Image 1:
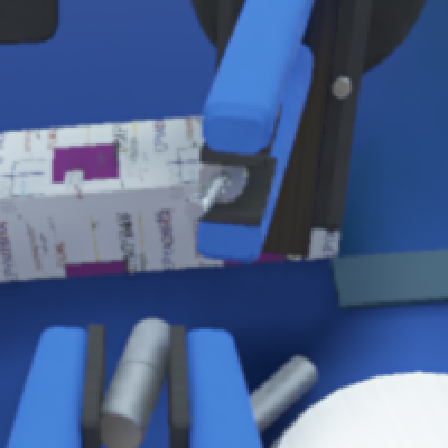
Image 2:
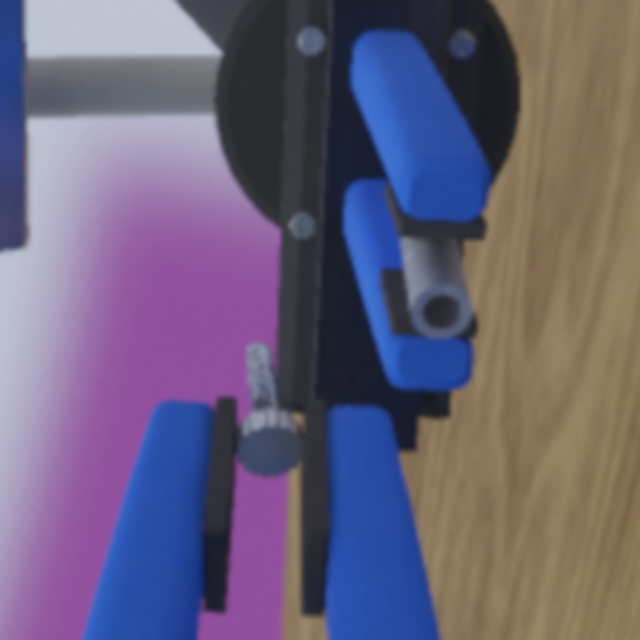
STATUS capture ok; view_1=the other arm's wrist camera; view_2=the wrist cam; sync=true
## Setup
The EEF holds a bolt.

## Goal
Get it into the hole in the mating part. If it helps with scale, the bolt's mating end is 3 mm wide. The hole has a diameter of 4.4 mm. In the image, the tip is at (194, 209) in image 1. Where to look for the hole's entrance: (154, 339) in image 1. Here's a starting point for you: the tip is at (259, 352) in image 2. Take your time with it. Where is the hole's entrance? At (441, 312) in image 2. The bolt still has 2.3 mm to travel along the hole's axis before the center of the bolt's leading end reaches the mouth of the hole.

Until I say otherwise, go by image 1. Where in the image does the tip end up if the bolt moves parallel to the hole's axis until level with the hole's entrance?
(191, 216)

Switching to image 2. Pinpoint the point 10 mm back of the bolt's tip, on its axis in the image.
(265, 406)

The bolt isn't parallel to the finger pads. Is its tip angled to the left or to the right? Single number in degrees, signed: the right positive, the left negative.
-5.5

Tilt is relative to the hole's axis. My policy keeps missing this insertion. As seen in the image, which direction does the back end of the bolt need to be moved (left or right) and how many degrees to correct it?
Left, 4.6 degrees

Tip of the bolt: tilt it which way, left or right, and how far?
4.6° to the right

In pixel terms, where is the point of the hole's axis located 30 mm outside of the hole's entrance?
(468, 457)

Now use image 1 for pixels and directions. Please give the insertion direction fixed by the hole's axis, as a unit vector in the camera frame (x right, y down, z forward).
[-0.21, 0.54, -0.81]

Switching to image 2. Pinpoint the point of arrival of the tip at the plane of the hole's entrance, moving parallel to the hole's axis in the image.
(259, 342)

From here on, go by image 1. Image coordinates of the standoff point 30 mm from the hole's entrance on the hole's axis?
(188, 251)

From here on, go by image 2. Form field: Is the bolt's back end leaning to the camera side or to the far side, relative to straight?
The back end leans 7.3° to the far side.

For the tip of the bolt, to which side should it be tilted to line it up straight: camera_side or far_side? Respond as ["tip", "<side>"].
["tip", "far_side"]

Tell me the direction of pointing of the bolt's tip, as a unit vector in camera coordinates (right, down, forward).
[-0.06, -0.64, 0.77]

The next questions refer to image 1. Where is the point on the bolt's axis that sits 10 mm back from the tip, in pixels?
(212, 189)

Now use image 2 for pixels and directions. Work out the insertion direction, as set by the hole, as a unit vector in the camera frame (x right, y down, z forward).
[0.03, -0.54, 0.84]
